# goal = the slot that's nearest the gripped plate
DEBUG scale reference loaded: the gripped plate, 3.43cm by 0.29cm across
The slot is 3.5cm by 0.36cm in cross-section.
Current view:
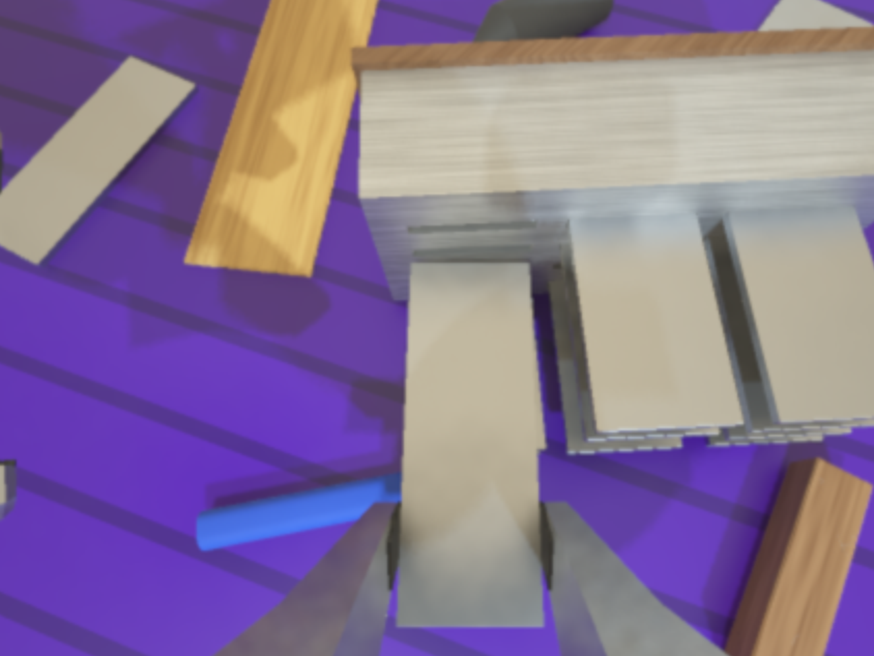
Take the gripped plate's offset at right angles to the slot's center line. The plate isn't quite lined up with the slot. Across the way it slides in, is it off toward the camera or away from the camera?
away
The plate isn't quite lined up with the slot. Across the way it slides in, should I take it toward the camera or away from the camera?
toward
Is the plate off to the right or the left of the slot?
It's off to the left.
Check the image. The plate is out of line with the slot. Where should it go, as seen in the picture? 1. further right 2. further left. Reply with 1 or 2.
1
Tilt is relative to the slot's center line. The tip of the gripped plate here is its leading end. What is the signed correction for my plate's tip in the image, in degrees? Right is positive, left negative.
-3°
